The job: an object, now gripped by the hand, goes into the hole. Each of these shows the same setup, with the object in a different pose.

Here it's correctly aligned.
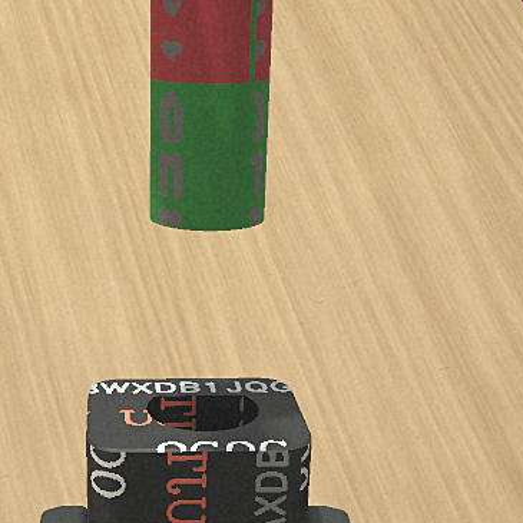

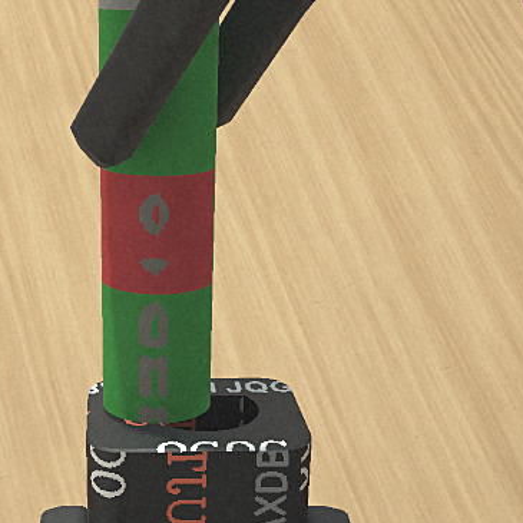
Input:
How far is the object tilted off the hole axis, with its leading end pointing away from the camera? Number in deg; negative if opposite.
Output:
0
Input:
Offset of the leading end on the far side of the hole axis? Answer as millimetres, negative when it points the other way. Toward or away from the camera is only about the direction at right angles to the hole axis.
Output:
0.0
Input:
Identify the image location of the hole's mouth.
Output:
(202, 408)
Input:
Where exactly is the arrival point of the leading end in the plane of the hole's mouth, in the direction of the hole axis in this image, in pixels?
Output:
(156, 407)
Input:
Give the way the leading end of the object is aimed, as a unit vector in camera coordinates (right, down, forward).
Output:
[0.00, 0.94, 0.33]

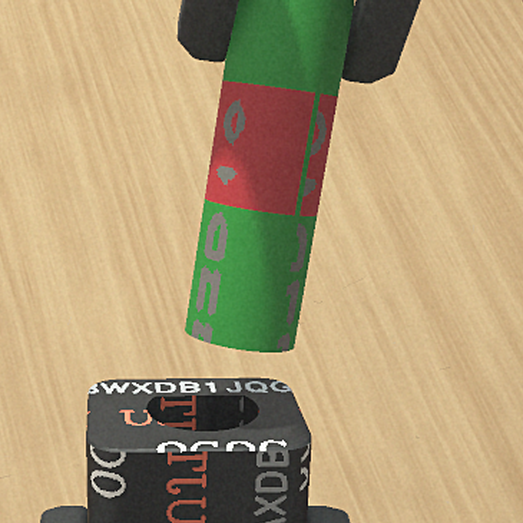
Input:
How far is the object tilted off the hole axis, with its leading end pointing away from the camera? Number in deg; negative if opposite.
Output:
-7
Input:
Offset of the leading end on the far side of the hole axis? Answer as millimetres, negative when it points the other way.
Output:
-0.3
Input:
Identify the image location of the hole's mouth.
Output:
(202, 408)
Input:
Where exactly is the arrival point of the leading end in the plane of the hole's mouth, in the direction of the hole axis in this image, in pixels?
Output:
(237, 410)
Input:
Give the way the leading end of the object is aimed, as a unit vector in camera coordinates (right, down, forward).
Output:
[-0.14, 0.96, 0.23]

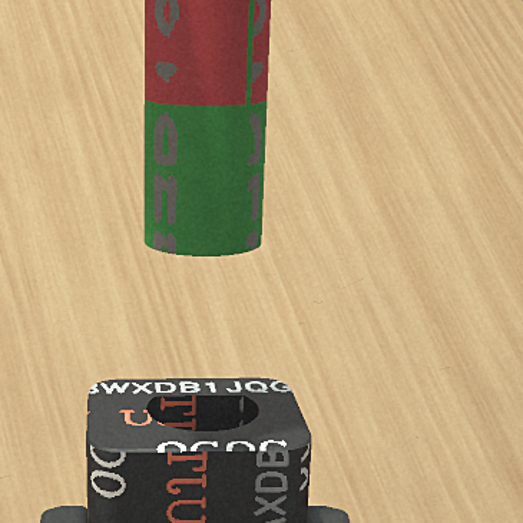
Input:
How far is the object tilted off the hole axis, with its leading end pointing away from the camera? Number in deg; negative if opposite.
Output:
0
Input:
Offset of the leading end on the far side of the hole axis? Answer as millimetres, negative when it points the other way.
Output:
-4.0
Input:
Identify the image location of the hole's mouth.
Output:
(202, 408)
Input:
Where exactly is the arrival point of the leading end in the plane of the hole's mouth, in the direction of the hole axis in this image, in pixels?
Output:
(198, 421)
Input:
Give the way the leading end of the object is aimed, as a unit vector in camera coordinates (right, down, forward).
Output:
[0.00, 0.94, 0.33]

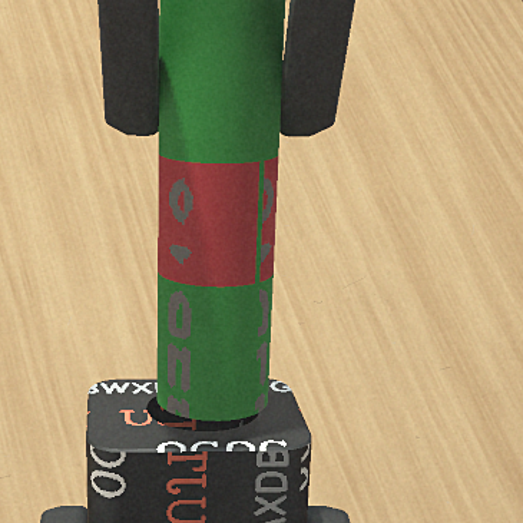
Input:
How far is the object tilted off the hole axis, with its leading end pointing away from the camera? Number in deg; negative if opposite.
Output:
0
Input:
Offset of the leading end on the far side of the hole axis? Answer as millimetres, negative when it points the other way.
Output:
-3.4
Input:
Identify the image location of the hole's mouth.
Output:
(202, 408)
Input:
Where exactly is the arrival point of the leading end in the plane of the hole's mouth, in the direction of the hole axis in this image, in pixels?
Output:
(211, 419)
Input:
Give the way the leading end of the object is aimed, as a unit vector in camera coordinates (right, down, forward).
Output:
[0.00, 0.94, 0.33]

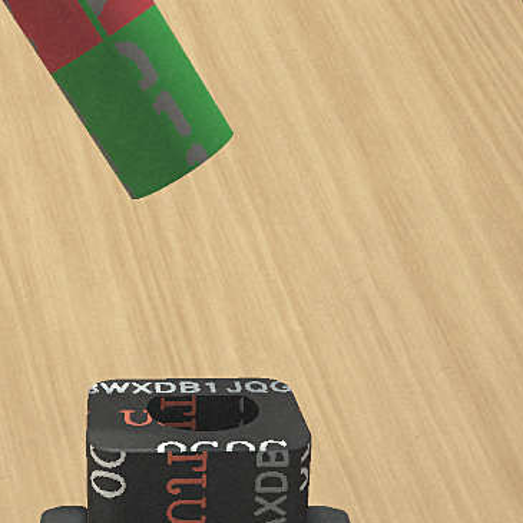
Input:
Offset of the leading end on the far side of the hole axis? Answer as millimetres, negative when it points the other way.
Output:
-4.8
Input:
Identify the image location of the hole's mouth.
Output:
(202, 408)
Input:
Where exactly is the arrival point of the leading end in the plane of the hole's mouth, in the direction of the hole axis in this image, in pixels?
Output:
(178, 423)
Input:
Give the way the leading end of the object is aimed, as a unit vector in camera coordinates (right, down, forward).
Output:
[0.54, 0.79, 0.28]
